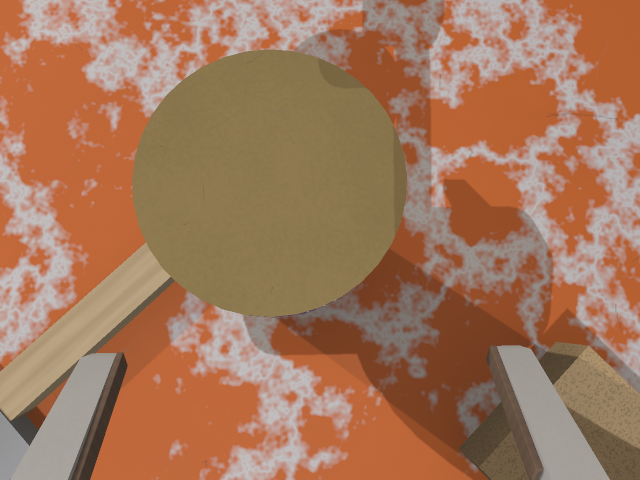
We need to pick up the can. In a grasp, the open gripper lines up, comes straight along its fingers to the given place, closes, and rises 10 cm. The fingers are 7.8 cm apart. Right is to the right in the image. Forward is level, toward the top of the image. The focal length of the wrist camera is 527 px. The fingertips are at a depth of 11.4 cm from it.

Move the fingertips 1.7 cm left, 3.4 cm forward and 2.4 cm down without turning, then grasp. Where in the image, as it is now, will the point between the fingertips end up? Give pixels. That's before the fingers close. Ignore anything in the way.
[246, 218]

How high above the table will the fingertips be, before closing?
9.3 cm

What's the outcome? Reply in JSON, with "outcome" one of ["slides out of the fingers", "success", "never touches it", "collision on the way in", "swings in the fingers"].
{"outcome": "success"}
